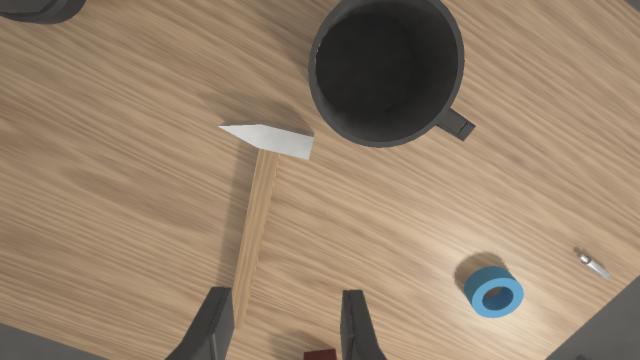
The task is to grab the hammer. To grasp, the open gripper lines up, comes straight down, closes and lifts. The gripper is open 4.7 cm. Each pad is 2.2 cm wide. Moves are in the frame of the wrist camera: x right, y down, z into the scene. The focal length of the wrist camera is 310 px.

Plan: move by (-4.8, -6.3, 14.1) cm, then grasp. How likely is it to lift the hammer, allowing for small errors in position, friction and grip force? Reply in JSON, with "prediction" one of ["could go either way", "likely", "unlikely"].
{"prediction": "could go either way"}

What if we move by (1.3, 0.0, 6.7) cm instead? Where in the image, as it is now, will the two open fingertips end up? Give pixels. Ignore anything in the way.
(281, 265) and (353, 266)

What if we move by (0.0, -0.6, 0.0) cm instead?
(233, 293) and (341, 295)

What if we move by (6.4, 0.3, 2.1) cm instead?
(371, 295) and (464, 297)

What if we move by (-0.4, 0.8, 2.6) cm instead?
(240, 302) and (330, 304)
